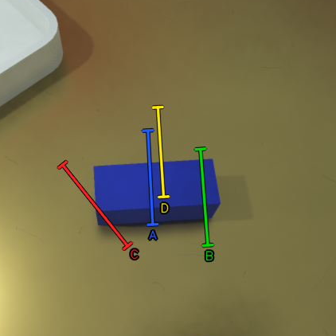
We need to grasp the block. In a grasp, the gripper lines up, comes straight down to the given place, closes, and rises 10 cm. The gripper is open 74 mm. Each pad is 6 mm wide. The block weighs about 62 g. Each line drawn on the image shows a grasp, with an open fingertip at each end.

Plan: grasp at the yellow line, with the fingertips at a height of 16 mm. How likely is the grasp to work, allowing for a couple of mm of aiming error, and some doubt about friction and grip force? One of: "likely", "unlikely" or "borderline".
unlikely
